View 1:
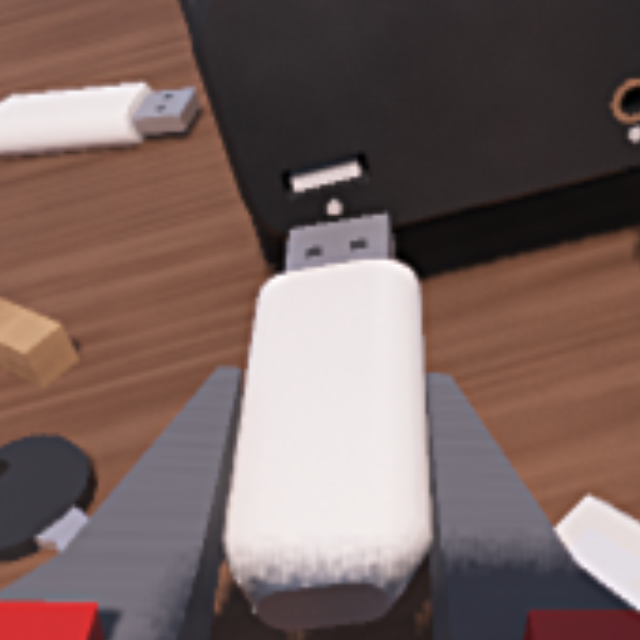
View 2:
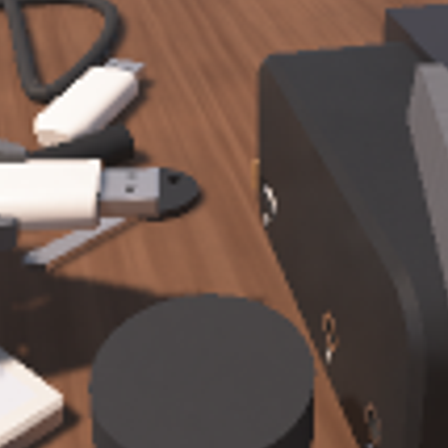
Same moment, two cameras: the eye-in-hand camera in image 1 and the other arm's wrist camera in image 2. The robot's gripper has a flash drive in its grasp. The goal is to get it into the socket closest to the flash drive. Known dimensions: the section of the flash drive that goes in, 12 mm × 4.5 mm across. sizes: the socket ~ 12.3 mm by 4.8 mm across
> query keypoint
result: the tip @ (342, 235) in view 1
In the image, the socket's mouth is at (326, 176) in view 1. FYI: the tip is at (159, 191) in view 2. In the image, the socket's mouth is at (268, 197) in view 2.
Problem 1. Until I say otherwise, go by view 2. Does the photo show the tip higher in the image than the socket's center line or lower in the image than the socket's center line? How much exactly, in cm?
0.39 cm higher
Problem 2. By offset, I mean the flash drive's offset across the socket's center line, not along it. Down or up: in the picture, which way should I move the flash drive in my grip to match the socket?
down
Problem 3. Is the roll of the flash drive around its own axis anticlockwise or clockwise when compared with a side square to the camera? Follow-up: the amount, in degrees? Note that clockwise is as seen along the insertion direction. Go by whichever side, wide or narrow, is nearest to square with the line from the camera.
Hard to tell from this view: probably between 59 deg clockwise and 26 deg clockwise. I'd look again from closer, or from another side.
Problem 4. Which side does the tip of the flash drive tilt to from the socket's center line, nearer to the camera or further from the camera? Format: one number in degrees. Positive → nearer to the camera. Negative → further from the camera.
8
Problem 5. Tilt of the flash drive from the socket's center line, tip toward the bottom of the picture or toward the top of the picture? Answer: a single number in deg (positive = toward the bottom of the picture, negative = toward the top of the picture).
5
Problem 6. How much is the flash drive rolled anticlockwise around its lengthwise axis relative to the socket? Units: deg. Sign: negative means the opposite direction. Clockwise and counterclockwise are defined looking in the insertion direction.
1
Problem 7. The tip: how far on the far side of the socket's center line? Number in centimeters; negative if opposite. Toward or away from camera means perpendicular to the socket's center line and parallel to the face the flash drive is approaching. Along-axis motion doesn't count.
-0.31
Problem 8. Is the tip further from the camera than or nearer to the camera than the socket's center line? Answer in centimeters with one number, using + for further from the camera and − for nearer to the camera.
-0.31
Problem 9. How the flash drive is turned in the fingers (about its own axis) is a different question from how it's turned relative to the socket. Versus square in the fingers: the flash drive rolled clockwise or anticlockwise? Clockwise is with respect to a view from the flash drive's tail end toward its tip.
anticlockwise
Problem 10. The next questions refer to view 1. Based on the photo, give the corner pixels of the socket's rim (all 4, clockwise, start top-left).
(279, 172), (364, 151), (371, 180), (288, 201)
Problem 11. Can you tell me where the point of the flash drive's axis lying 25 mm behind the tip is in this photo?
(335, 376)
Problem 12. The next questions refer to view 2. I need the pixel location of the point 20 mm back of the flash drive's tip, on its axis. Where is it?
(61, 194)
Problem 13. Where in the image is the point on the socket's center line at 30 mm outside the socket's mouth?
(126, 214)
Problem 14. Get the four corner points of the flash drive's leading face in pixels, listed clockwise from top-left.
(159, 167), (160, 186), (159, 216), (158, 197)
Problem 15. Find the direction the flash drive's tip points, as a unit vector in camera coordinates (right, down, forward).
[1.00, -0.03, 0.05]
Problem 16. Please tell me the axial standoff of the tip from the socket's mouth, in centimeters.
2.31
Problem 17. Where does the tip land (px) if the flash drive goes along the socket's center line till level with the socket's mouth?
(269, 178)
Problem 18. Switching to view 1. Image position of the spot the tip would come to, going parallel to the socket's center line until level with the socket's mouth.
(321, 144)
